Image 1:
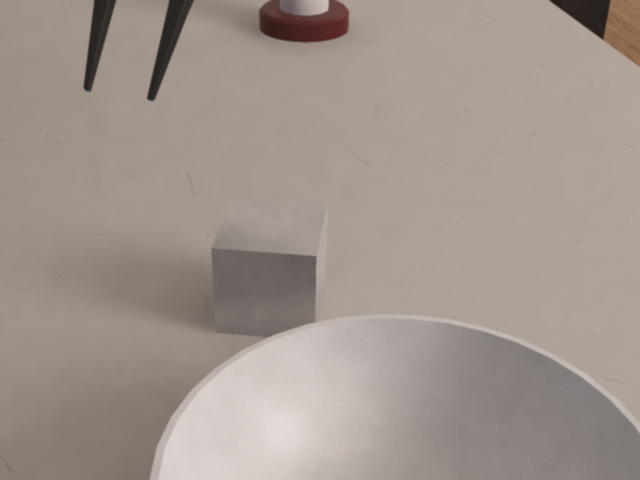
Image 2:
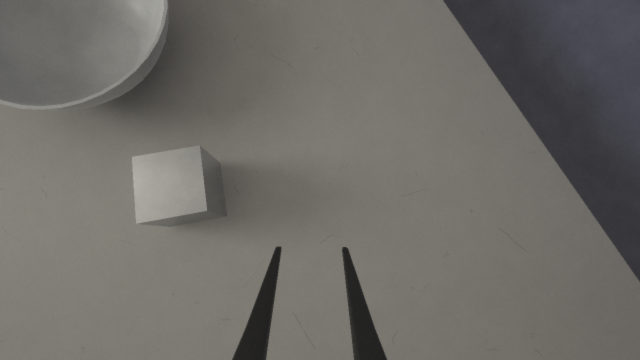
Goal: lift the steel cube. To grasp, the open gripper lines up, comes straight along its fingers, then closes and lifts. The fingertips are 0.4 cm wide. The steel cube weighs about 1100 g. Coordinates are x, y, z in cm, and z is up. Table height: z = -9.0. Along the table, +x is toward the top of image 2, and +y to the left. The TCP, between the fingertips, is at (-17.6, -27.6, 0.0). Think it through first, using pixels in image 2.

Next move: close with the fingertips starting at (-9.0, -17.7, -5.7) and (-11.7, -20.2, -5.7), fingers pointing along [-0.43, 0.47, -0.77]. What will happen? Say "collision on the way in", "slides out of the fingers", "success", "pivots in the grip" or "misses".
Open fingertips: (196, 143) and (223, 174)
Their height above the table: 3.3 cm
Way in: clear.
The fingers overlap it by 0.6 cm from their tips.
They meet a corner or a slope.
That's too steep for friction to hold.
Answer: slides out of the fingers
